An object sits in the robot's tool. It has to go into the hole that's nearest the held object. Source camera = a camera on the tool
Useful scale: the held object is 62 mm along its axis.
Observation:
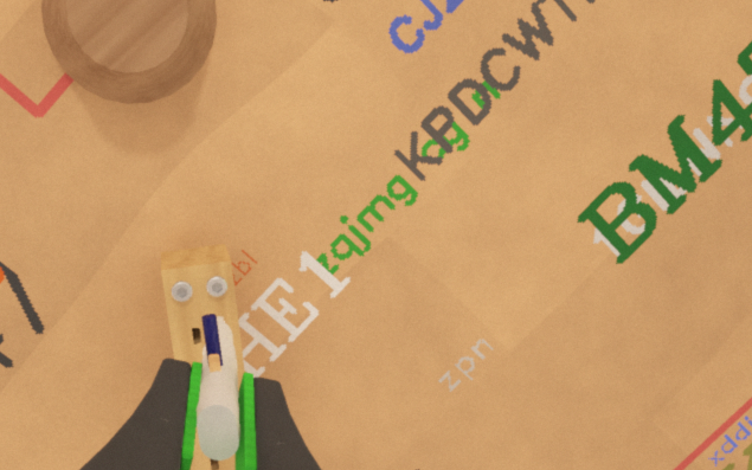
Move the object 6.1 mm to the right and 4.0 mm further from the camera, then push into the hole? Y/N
No. That move goes the wrong way. Tilt the object's rear end 4° to the right and 6° further from the camera, pivoting on its tip. Shift the object 6.1 mm to the left and 4.0 mm further from the camera. Then push it straight in.
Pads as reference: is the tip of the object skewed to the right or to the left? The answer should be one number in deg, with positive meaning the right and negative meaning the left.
1
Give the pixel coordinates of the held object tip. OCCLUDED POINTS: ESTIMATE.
(221, 323)
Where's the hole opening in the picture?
(196, 335)
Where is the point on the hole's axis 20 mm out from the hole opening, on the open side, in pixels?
(201, 369)
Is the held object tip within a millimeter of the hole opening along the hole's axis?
No
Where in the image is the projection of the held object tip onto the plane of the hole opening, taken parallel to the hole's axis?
(219, 315)
